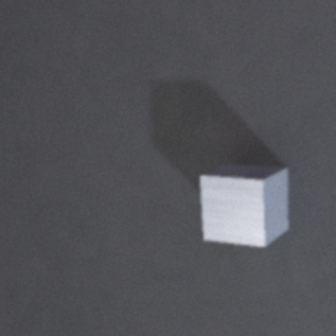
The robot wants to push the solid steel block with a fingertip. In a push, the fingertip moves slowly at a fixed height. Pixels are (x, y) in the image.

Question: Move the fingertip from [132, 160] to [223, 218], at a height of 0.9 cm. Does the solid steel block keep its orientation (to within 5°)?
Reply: No
